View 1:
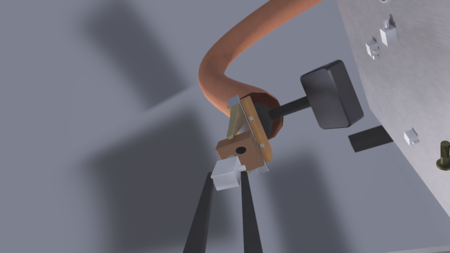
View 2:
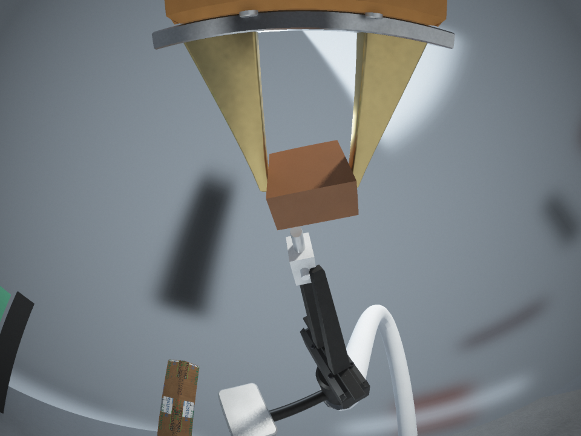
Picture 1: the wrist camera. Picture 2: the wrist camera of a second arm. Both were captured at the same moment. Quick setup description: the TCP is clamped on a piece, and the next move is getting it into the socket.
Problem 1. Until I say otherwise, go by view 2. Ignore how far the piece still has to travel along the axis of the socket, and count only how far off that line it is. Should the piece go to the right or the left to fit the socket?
It should go to the right.
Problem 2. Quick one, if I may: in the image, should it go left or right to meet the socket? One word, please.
right
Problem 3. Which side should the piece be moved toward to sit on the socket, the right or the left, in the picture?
right
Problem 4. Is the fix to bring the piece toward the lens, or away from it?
Toward the lens, 4.4 mm.
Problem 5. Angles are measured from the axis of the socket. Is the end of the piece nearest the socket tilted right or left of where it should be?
right
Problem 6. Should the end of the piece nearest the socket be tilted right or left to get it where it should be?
left
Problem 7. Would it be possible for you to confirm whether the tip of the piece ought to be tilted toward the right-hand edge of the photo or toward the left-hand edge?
It ought to be tilted toward the left-hand edge.
